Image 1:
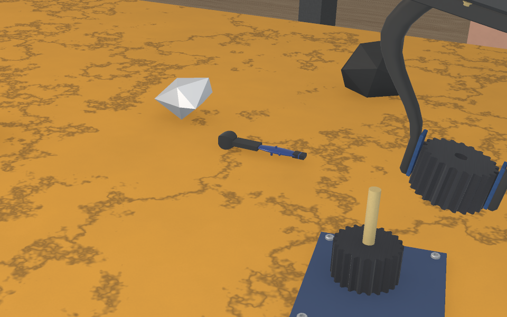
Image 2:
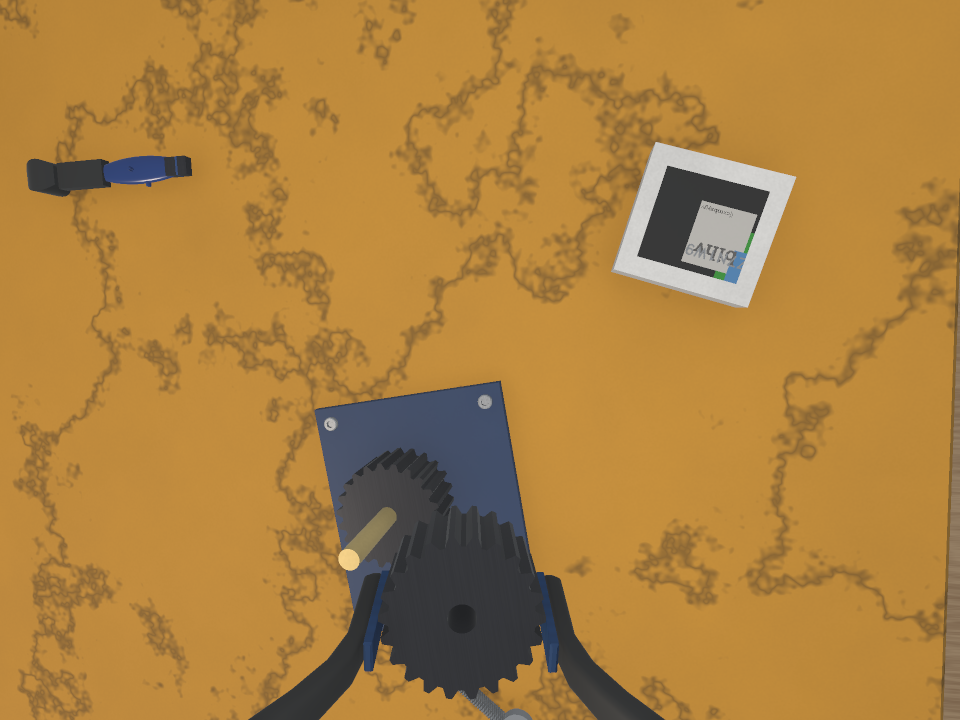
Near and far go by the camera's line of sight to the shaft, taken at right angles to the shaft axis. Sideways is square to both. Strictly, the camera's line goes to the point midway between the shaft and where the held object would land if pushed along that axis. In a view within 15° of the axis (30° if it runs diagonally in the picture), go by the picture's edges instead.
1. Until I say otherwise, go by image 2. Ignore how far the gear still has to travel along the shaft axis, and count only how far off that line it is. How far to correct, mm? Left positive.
24.6 mm
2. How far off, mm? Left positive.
-24.6 mm
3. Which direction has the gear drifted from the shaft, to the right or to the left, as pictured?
It has drifted to the right.
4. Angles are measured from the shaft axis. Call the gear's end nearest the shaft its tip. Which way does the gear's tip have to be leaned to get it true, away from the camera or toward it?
Toward
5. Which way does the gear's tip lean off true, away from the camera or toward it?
Away
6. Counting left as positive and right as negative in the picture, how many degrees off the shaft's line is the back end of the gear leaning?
-8°
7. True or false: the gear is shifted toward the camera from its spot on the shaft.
True
